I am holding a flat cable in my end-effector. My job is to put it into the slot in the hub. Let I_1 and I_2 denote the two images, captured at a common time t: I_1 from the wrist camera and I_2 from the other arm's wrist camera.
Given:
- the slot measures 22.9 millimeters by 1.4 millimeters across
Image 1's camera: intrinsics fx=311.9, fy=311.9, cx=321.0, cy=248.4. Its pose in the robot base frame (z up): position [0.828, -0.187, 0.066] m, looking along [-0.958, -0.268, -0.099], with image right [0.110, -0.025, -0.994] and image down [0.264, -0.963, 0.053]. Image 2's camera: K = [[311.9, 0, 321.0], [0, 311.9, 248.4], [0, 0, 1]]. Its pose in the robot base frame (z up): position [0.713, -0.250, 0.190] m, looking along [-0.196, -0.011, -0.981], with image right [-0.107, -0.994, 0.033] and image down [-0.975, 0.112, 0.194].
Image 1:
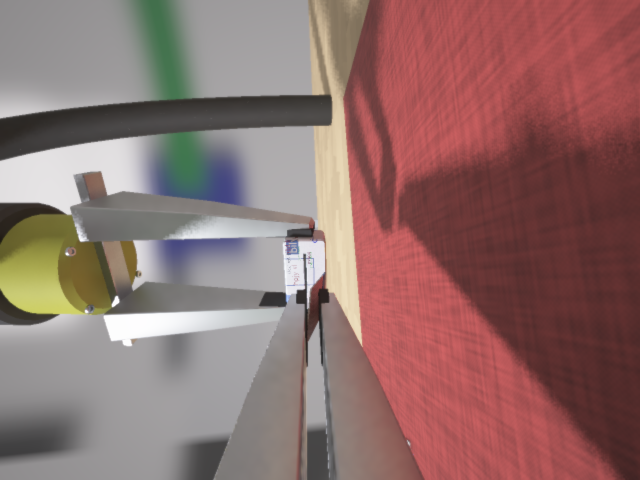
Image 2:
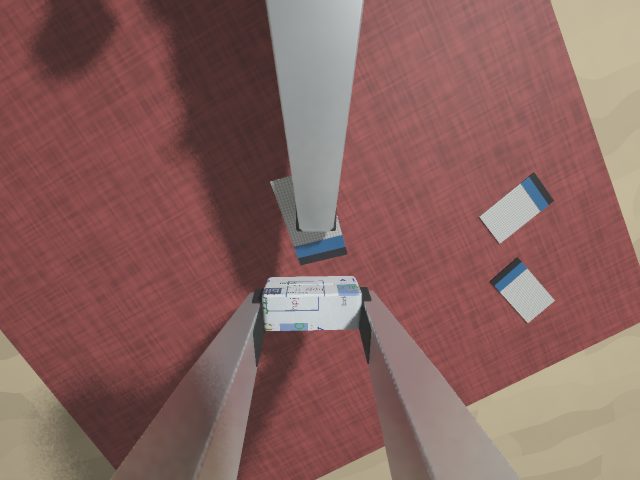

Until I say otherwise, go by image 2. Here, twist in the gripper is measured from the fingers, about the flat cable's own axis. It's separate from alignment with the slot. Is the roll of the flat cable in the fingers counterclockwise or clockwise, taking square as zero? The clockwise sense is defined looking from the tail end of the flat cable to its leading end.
Clockwise
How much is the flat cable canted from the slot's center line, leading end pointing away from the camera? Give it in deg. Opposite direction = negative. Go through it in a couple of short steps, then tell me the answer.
If it were straight, the flat cable would be seen about 73° from end-on
It's seen about 62° from end-on
Its tail end leans 73 - 62 = 11° closer to the camera, so its leading end points farther from the camera
So: 11
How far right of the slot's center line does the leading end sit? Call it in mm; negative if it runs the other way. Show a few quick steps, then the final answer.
Leading end at (323, 259), slot at (307, 284)
Gap along the axis ≈ 8.7 mm
Pushed straight in, it lands at (323, 277)
Its miss has a component of 16.1 px right
Scale that way ≈ 2.21 px/mm
Offset = 16.1 / 2.21 = 7.3 mm
So: 7.3
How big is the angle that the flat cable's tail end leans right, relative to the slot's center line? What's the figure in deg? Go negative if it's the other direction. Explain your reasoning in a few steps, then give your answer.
Leading end at (323, 259)
10 mm back along its center line: (317, 240)
If it were straight, that would be at (323, 238)
The difference has a component of 6.1 px left
At about 2.23 px/mm, that's 6.1 / 2.23 = 2.7 mm
Its tail end leans asin(2.7 / 10) = 16° that way, so its leading end points right
So: -16
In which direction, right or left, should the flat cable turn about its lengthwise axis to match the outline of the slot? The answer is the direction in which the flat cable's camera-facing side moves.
Right
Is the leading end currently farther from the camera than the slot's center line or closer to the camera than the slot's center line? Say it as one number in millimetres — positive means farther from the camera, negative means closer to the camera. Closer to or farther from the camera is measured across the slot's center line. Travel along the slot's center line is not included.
9.1
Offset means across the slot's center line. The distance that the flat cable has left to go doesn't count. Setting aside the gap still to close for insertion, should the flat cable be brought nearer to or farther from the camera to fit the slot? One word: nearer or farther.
nearer
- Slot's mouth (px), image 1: (305, 273)
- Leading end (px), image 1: (323, 293)
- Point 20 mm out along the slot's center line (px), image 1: (305, 291)
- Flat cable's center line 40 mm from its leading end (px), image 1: (308, 316)
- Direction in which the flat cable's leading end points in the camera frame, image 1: [0.15, -0.09, 0.98]
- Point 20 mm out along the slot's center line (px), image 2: (307, 240)
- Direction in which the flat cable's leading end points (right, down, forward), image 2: [0.28, 0.86, 0.44]
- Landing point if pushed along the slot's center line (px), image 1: (322, 285)
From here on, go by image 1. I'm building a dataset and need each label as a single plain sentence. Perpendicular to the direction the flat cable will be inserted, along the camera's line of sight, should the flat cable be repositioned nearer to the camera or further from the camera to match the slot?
It should be repositioned nearer to the camera.
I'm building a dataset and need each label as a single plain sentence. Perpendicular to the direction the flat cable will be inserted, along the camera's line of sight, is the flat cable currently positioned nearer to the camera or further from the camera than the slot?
It is positioned further from the camera.
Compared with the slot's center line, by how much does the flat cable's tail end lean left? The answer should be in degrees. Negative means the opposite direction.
10
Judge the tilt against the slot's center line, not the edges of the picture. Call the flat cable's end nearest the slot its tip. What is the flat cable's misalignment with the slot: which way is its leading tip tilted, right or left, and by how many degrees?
Right, 10 degrees
